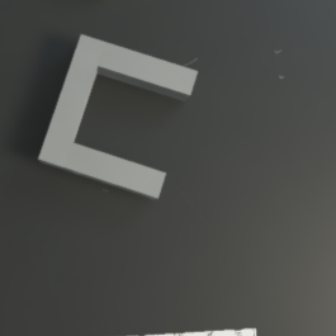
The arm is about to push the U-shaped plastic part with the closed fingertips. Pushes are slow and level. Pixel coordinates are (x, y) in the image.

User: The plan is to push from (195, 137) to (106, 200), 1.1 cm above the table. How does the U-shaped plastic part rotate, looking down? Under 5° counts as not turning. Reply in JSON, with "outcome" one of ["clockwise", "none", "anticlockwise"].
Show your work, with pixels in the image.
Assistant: In the image, it goes mostly left.
The center of mass is at (106, 113).
The push's line passes below the center of mass.
Pushing left, below the center of mass, turns it clockwise.
Answer: {"outcome": "clockwise"}
